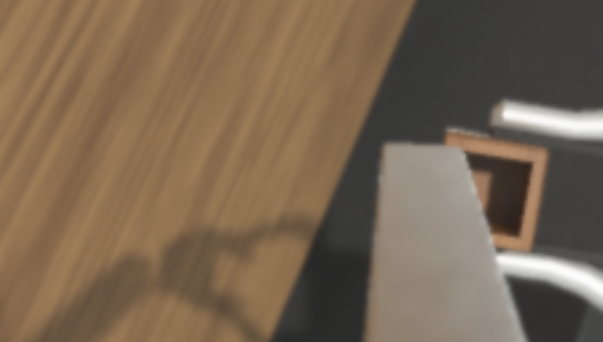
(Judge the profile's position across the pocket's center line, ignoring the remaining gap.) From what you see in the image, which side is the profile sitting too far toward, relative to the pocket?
The left
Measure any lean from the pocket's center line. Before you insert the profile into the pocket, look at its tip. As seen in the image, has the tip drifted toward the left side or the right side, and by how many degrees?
The left side, 2 degrees
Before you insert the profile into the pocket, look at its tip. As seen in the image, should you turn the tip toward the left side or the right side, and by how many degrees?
The right side, 2 degrees
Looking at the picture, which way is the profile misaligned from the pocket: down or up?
Up
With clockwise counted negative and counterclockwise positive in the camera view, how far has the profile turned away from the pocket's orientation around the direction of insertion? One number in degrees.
+7°
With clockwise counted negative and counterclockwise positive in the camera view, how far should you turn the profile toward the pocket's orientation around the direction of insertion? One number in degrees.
-7°
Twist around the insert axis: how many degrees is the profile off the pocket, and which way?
7°, counterclockwise
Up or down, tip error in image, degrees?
Up 6°
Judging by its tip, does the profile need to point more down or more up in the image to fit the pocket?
down
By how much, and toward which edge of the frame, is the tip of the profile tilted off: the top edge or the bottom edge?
6° toward the top edge
